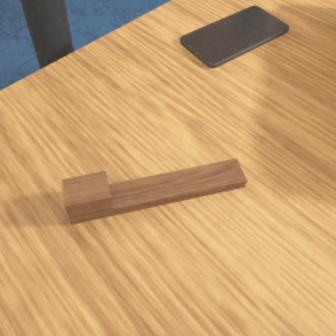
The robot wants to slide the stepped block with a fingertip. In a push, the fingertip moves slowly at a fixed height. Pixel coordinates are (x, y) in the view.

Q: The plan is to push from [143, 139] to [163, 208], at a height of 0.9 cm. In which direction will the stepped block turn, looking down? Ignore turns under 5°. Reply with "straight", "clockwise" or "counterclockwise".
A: clockwise
